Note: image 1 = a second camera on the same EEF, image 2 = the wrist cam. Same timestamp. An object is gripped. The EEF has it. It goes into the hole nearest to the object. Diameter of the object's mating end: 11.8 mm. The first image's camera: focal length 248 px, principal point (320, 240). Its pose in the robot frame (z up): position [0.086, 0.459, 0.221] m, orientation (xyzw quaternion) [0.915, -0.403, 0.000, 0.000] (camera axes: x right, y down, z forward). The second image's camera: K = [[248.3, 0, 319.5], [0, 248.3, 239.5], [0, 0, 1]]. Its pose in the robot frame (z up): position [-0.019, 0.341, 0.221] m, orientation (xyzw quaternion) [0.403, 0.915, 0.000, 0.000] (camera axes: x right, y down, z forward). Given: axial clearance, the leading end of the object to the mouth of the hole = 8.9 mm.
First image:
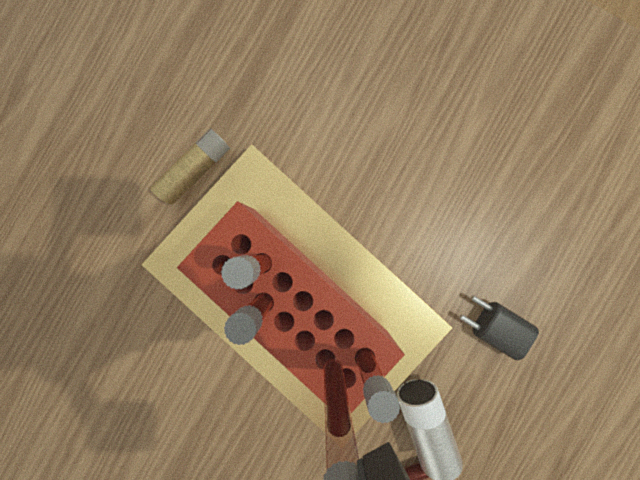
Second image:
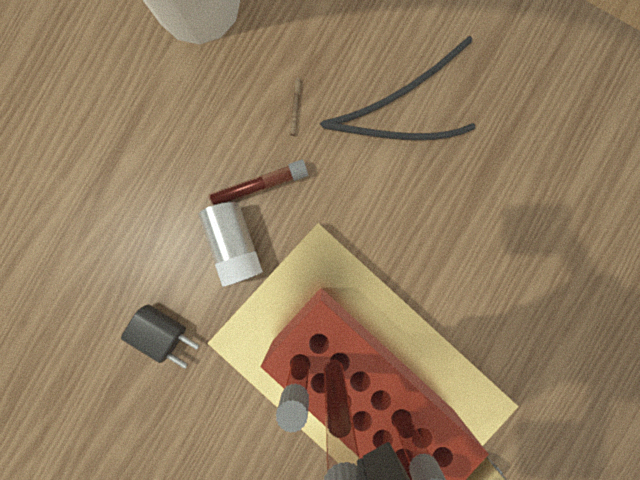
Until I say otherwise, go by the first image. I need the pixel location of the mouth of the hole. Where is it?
(325, 359)
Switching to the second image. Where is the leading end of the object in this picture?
(333, 368)
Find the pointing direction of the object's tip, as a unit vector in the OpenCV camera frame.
[0.00, 0.00, 1.00]
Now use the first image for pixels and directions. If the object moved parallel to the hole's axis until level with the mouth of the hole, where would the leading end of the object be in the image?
(332, 360)
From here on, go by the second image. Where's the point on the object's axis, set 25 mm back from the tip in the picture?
(336, 393)
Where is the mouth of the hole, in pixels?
(339, 362)
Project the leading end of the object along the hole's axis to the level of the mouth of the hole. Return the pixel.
(332, 361)
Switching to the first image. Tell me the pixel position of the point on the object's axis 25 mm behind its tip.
(335, 393)
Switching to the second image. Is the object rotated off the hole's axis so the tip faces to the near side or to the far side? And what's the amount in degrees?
0°
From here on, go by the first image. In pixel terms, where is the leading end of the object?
(333, 367)
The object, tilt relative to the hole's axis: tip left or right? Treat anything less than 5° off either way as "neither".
neither
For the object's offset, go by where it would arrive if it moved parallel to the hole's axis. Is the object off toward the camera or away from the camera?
away from the camera
